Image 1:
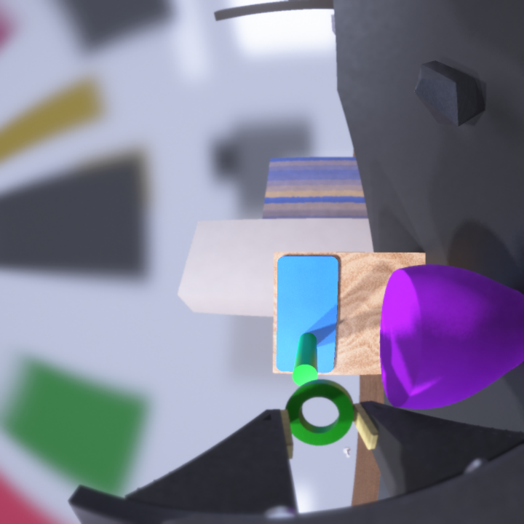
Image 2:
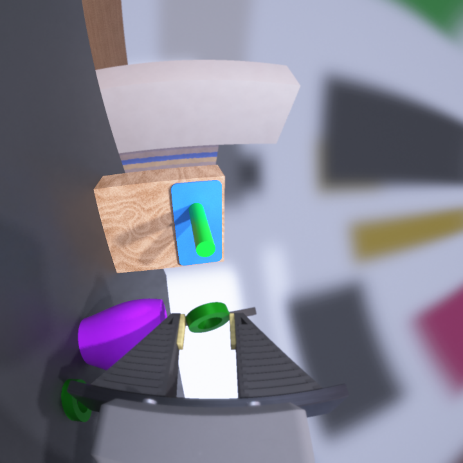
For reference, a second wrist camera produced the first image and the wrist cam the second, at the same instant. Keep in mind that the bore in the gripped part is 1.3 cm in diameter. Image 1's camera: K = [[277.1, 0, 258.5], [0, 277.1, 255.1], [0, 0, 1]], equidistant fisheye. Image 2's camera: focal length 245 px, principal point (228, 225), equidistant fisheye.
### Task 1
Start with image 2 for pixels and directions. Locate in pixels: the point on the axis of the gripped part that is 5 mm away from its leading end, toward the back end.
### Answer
(209, 321)

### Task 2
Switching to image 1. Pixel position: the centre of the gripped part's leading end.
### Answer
(320, 409)

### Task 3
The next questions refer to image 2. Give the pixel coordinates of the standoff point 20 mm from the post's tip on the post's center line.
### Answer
(210, 270)

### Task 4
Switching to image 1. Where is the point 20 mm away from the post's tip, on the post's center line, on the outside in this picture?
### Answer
(303, 395)

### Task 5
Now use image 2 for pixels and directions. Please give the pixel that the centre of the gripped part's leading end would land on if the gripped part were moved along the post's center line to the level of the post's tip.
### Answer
(195, 260)

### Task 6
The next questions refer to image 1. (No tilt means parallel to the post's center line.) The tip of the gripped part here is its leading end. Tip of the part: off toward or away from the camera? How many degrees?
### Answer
Away, 13°

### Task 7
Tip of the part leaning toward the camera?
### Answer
No

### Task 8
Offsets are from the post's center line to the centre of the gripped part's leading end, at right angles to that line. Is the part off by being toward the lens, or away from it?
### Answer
Toward the lens, 7.7 mm.

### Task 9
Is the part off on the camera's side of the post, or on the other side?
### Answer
the camera's side

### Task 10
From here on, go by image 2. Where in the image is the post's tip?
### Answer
(205, 249)

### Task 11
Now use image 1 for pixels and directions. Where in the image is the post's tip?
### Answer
(304, 375)

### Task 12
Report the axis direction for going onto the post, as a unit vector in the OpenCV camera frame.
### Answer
[0.19, -0.01, 0.98]

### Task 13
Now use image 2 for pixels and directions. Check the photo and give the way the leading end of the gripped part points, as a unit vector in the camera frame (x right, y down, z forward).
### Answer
[-0.35, -0.67, 0.66]

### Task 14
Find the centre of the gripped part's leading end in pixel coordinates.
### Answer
(206, 312)

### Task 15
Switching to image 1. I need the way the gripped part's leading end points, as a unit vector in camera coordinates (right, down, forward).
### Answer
[0.33, 0.21, 0.92]

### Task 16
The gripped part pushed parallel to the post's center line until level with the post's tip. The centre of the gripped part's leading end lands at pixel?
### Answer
(319, 361)

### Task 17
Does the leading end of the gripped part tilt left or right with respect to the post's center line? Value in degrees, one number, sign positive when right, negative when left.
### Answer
8

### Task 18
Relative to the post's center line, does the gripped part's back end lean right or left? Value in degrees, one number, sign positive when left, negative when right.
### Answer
8
